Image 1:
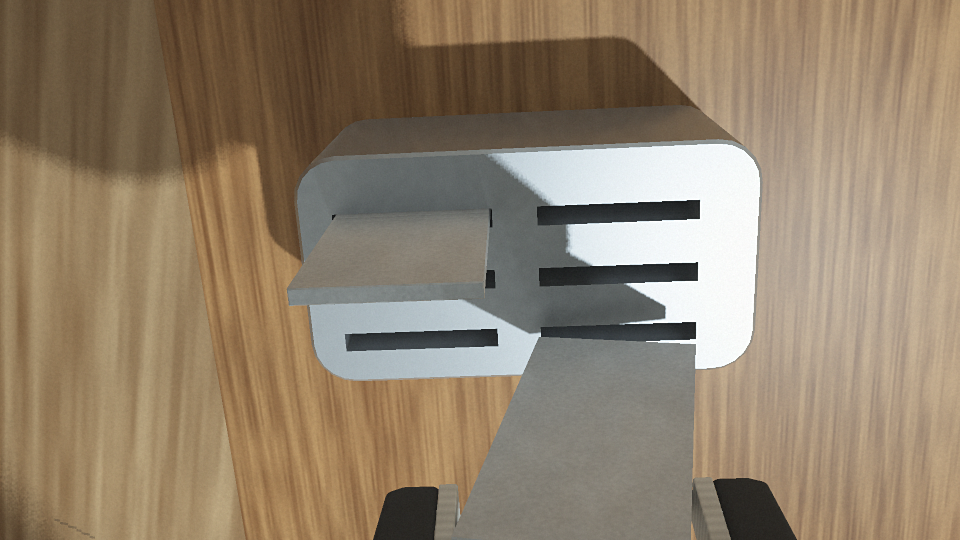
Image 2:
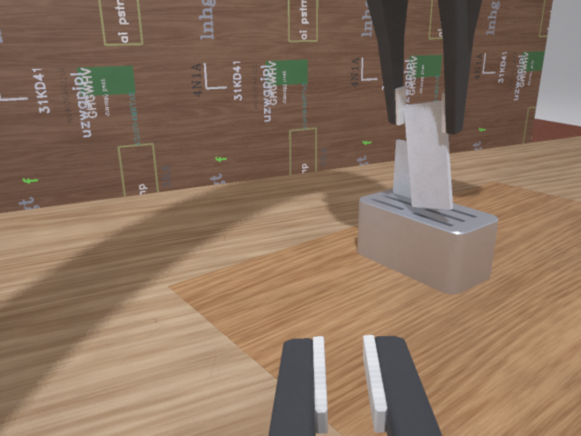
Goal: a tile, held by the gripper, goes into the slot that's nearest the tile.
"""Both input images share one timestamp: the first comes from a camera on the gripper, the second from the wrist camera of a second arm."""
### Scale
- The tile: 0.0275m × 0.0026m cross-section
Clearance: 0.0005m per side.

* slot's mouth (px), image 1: [618, 333]
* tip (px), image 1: [615, 346]
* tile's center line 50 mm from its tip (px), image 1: [579, 505]
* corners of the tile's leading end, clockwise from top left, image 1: [539, 336], [696, 343], [695, 357], [539, 349]
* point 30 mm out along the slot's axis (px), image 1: [640, 411]
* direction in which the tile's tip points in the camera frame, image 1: [0.23, -0.32, 0.92]
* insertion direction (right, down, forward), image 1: [0.03, -0.33, 0.94]
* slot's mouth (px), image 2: [432, 219]
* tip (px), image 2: [431, 208]
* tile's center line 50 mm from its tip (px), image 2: [425, 122]
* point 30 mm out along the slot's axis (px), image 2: [436, 169]
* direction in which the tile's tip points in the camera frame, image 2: [0.12, 0.97, 0.19]
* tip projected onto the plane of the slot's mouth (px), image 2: [430, 218]
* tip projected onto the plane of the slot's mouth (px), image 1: [611, 331]
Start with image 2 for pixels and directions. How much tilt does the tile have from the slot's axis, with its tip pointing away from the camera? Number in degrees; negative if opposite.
-7
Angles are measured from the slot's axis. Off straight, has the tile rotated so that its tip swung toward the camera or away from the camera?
Toward the camera
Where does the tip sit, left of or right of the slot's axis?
left
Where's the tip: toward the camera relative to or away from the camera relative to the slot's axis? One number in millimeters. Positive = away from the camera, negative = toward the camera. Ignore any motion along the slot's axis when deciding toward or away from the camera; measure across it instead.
1.0
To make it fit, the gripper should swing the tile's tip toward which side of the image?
Left
